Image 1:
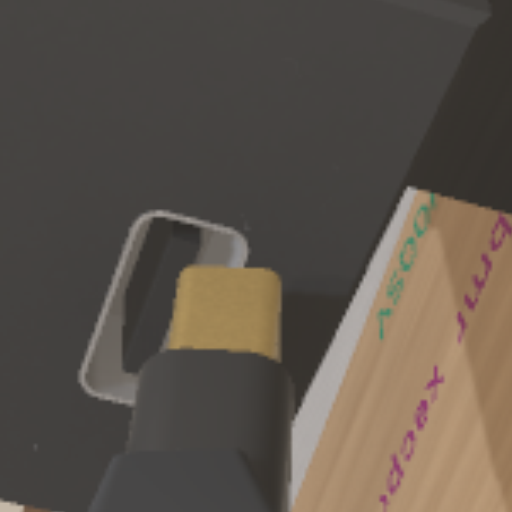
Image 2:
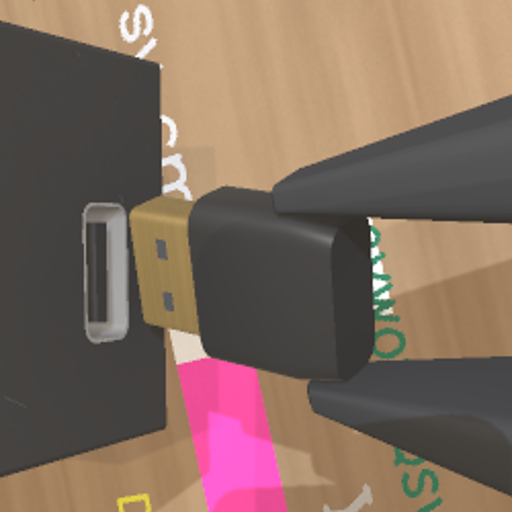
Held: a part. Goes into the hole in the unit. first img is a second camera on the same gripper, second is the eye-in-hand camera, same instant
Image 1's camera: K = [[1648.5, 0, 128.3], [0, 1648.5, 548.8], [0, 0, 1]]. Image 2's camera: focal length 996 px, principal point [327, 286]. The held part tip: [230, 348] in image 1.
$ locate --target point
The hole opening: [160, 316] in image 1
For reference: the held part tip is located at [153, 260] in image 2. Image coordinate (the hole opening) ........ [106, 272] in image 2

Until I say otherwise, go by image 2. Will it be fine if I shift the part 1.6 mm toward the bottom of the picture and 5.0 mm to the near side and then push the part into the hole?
No. Tilt the part's tail end 9 deg toward the top of the picture and 4 deg to the far side, pivoting on its tip. Twist it 20 deg clockwise, as seen from its tail end. Then make that move, and slide it straight in.
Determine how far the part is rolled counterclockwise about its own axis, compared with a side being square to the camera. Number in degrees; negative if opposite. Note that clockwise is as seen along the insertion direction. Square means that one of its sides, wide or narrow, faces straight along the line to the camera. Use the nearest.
+28
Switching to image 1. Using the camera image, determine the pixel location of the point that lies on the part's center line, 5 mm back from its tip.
[225, 396]
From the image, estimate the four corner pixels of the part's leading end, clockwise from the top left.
[178, 262], [281, 266], [278, 426], [185, 421]
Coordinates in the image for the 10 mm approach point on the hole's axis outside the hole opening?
[162, 399]
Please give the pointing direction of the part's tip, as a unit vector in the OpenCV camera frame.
[0.12, -0.78, 0.61]
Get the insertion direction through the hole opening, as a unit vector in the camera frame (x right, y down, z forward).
[0.00, -0.71, 0.71]
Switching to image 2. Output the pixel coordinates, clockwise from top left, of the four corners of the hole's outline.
[84, 205], [124, 207], [126, 335], [87, 340]
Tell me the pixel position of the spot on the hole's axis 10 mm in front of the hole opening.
[168, 272]
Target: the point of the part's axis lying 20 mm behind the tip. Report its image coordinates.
[275, 283]
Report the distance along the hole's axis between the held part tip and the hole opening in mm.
4.0 mm
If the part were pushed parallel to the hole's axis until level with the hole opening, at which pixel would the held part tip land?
[129, 260]
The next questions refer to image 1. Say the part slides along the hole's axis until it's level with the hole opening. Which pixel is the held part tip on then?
[228, 316]
